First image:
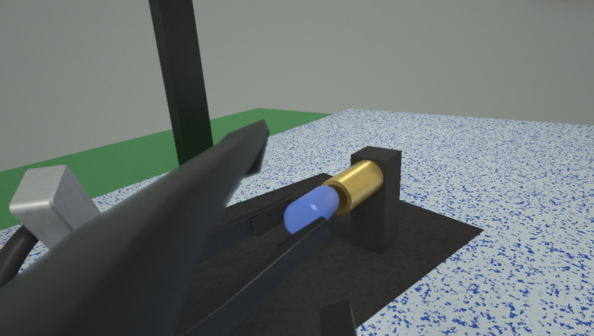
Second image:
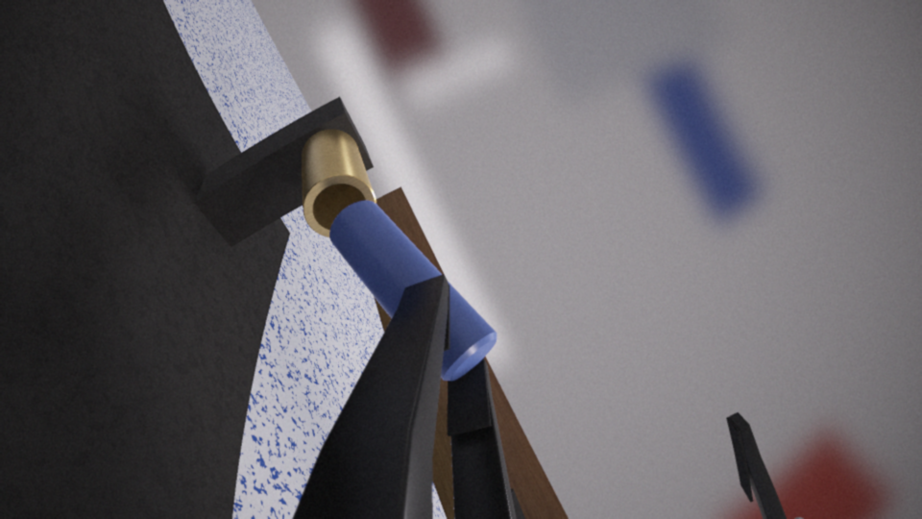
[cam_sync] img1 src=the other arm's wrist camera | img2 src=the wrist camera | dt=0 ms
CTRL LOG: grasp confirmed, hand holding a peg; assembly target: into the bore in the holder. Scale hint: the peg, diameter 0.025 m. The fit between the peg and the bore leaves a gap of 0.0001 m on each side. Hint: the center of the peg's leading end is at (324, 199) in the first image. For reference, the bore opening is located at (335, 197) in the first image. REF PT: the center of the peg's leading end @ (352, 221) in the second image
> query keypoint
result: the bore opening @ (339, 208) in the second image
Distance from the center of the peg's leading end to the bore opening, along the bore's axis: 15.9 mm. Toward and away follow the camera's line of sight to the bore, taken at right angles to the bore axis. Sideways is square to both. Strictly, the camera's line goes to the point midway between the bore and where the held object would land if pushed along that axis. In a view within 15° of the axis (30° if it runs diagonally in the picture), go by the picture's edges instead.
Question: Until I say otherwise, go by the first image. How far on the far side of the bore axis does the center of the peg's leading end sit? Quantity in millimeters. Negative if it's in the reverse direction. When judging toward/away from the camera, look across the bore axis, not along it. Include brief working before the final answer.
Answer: The first image: leading end at (324, 199), bore at (335, 197)
The second image: leading end at (352, 221), bore at (339, 208)
Let g be the gap along the axis, d the offset away from the first image's camera, and s the offset downward in the first image
s ≈ -3.5 mm
In the first image it looks 8.1 mm out along the axis: 0.65 g + 0.76 d + 0.01 s = 8.1
In the second image it looks 6.8 mm out along the axis: 0.51 g - 0.45 d + 0.74 s = 6.8
Solving: g = 15.9 mm, d = -2.9 mm
Final answer: -2.9
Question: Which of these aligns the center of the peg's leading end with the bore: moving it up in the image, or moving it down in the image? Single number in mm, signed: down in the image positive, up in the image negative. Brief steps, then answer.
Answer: Leading end at (324, 199), bore at (335, 197)
Gap along the axis ≈ 15.9 mm
Pushed straight in, it lands at (335, 193)
Its miss has a component of 4.0 px up in the image
Scale that way ≈ 1.14 px/mm
Offset = 4.0 / 1.14 = 3.5 mm
Final answer: +3.5
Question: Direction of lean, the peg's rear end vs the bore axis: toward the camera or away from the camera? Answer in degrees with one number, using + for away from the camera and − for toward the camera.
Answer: -28
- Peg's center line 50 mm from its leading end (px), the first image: (311, 211)
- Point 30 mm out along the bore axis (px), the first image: (315, 211)
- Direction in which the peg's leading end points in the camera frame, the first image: [0.26, -0.08, 0.96]
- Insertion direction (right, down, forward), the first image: [0.62, -0.30, 0.73]
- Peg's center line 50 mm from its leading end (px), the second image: (425, 306)
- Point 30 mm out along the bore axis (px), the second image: (347, 245)
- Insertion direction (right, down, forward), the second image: [-0.32, -0.59, 0.74]
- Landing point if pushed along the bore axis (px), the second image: (348, 203)
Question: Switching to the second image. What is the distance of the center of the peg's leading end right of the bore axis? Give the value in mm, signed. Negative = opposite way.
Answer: +4.3
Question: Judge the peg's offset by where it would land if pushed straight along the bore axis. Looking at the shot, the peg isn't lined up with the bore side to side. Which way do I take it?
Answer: Left
